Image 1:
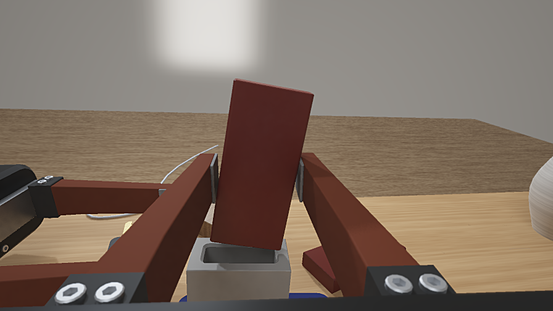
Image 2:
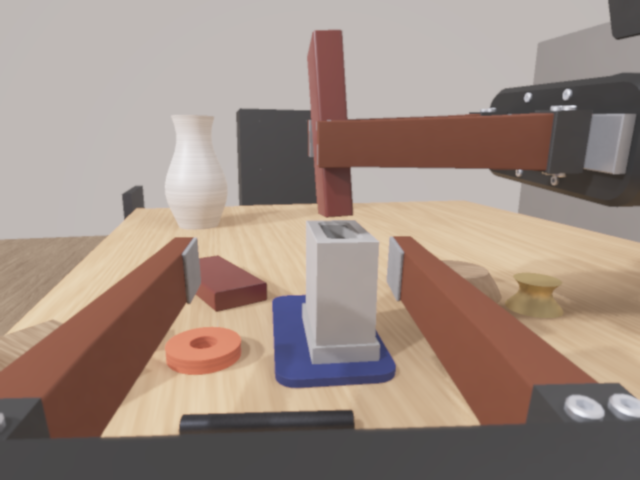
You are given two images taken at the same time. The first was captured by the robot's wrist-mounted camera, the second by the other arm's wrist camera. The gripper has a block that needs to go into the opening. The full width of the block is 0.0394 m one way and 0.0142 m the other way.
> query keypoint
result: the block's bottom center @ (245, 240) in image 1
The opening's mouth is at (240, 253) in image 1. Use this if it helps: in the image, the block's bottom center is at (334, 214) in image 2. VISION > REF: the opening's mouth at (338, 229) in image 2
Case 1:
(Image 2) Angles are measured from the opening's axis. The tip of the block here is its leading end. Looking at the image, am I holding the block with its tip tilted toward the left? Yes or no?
No

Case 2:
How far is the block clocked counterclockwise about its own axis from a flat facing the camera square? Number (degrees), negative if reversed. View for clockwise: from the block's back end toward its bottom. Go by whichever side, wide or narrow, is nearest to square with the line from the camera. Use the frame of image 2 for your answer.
7.5

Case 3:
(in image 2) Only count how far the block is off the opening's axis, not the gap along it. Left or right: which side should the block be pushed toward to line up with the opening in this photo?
right

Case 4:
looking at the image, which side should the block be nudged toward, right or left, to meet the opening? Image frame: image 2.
right

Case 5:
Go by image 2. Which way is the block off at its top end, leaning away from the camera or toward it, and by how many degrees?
Away from the camera, 6.4°

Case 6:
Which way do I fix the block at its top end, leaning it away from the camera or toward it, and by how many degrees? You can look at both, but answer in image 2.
Toward the camera, 6.4°

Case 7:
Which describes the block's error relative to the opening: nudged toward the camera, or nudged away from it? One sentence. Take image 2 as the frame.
It's nudged away from the camera.

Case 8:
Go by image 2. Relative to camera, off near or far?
Far

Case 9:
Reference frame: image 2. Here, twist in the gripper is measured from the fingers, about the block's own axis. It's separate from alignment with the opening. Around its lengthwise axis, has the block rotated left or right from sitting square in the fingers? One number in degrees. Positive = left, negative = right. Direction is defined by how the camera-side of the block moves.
-0.5

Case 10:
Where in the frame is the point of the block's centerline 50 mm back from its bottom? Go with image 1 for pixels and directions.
(261, 156)

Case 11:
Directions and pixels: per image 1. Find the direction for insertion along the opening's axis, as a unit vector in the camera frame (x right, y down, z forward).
[-0.07, 0.94, 0.34]

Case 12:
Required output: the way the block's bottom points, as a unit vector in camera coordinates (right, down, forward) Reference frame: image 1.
[-0.18, 0.95, 0.26]

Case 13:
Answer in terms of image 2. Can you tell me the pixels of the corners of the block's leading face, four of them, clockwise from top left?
(318, 214), (341, 212), (353, 215), (326, 217)

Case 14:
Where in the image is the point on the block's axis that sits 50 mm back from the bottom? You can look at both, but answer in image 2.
(328, 118)

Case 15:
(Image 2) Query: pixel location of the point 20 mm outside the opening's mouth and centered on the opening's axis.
(339, 191)

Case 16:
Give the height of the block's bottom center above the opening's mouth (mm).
7.3 mm

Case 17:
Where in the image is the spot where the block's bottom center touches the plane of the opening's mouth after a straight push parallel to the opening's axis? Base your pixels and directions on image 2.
(334, 228)

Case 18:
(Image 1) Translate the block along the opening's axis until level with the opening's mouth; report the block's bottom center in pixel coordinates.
(245, 250)
